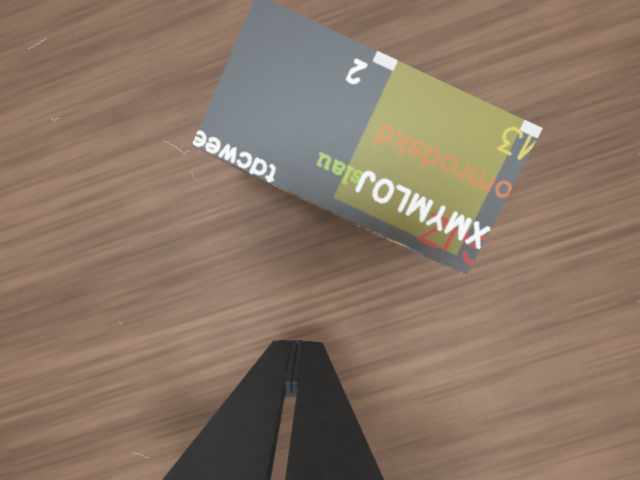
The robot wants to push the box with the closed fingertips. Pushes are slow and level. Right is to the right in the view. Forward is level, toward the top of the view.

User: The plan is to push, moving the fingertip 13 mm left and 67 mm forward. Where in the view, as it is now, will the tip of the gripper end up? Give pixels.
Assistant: (257, 145)

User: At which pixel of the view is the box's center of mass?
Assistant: (356, 154)

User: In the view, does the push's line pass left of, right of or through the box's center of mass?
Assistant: Left of it

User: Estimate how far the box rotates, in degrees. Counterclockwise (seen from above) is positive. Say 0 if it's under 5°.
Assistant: -18

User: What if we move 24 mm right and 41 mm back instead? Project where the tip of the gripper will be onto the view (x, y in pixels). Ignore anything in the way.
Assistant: (368, 463)

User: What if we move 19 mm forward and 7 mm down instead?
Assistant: (299, 285)
